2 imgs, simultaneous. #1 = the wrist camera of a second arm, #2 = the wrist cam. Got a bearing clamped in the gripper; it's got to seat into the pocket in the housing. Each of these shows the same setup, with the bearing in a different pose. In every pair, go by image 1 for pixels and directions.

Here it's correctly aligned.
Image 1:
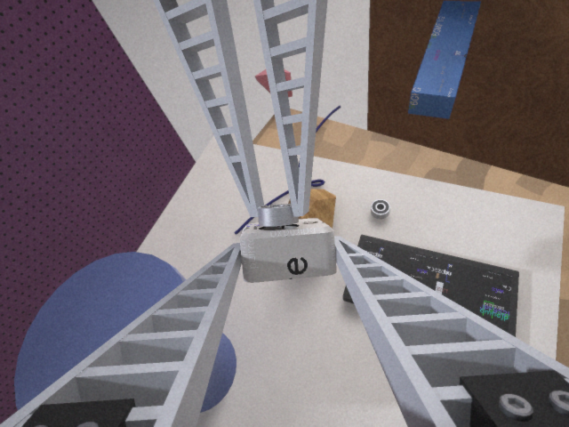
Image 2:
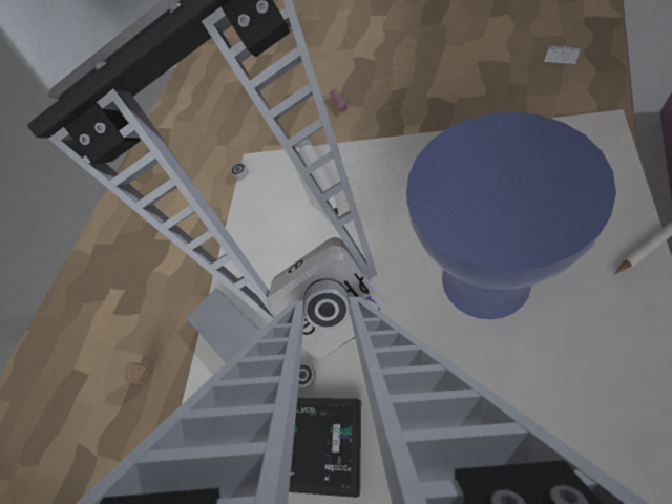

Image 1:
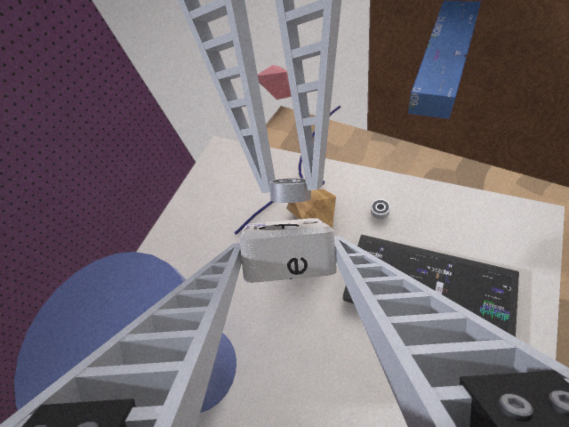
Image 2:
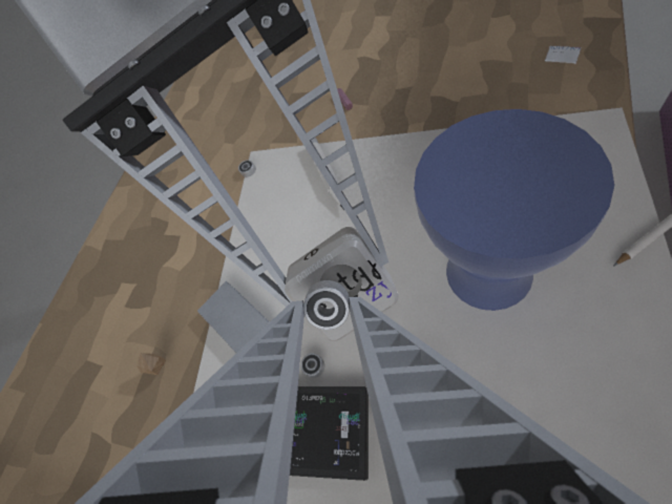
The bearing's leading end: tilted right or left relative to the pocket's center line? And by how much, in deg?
left, 3°
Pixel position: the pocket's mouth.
(279, 226)
